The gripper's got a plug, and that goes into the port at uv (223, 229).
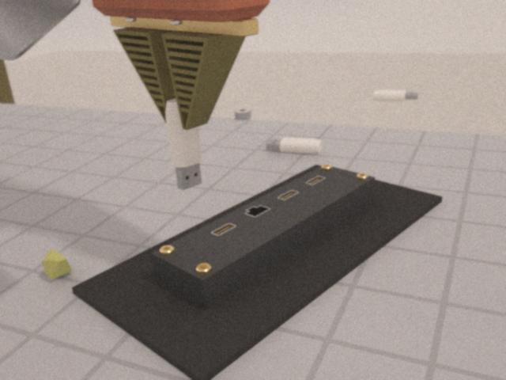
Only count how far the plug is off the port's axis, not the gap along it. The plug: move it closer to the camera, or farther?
Closer

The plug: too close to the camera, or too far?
Too far

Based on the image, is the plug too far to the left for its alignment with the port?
Yes
